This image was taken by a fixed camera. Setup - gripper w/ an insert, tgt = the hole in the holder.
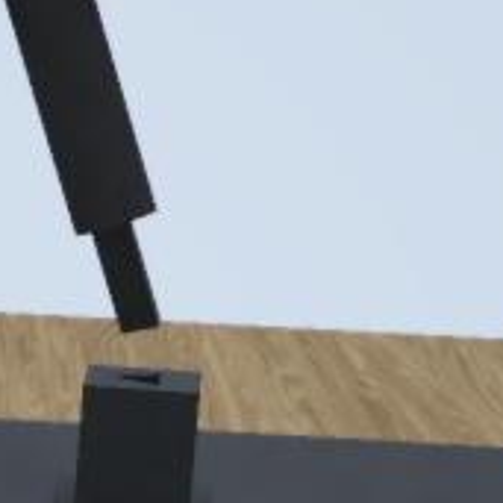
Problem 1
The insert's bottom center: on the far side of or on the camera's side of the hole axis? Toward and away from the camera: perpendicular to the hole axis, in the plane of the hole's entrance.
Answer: Far side

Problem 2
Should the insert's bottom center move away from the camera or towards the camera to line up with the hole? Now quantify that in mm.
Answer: 3.4 mm towards

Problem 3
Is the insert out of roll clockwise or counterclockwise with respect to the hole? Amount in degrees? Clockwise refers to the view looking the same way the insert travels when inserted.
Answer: Can't tell exactly from this view: somewhere between 7.0° clockwise and 23.0° counterclockwise. A closer look or another angle would help.

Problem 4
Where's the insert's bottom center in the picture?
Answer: [147, 326]

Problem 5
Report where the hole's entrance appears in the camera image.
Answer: [143, 378]

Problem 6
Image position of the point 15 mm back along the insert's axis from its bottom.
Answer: [99, 167]

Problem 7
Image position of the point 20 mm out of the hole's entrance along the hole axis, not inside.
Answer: [161, 152]

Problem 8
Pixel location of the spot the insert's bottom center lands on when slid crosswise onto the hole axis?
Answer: [146, 333]

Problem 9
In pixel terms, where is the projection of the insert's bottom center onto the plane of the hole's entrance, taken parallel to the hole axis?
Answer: [143, 370]

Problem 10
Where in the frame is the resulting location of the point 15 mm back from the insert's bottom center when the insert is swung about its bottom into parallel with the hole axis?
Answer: [161, 159]
